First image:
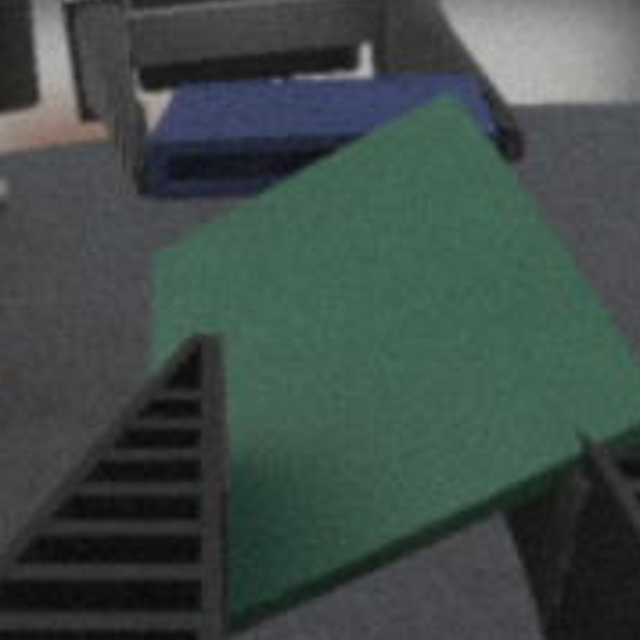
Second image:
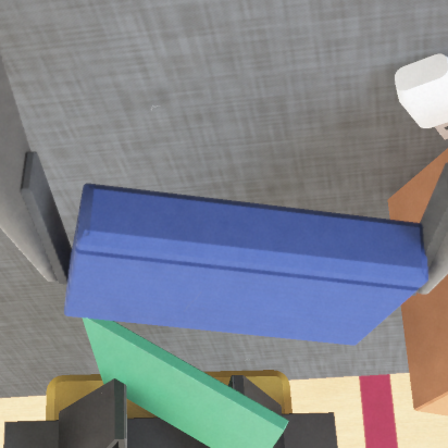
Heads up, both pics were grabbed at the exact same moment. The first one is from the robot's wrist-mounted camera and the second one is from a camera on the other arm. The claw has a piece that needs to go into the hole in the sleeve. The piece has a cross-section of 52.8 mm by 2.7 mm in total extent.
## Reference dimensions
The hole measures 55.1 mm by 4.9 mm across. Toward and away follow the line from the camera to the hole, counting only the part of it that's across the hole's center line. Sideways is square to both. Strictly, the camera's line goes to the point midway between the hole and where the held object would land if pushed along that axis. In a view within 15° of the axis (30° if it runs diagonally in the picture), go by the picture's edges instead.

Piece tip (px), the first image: [302, 179]
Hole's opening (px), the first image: [322, 165]
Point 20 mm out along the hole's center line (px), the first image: [319, 207]
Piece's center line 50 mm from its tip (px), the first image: [355, 356]
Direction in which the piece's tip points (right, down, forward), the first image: [-0.04, -0.66, 0.75]
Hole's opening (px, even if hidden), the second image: [214, 304]
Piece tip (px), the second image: [183, 366]
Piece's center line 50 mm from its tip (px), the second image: [181, 406]
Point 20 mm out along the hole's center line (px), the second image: [197, 333]
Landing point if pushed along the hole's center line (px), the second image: [203, 334]
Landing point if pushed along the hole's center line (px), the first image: [308, 130]
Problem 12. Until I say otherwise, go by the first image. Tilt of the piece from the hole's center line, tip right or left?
Left
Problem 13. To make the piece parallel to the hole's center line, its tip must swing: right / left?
Right
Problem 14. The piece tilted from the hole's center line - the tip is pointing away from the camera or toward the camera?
Toward
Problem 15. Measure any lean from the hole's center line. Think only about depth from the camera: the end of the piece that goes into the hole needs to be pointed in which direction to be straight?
Away from the camera
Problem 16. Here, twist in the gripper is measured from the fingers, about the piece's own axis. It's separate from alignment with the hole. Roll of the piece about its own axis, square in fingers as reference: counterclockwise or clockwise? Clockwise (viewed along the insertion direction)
Counterclockwise
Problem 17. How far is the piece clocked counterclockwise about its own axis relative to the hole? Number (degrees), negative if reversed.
26
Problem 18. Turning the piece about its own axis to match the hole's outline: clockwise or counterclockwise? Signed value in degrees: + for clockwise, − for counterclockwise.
26
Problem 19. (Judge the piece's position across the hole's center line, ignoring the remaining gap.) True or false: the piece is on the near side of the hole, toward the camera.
True
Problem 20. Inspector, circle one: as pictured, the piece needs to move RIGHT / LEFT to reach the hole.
Right
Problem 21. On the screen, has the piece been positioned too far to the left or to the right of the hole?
It has been positioned too far to the left.
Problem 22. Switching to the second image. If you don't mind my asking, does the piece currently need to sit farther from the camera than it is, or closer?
farther
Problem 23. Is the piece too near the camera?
Yes
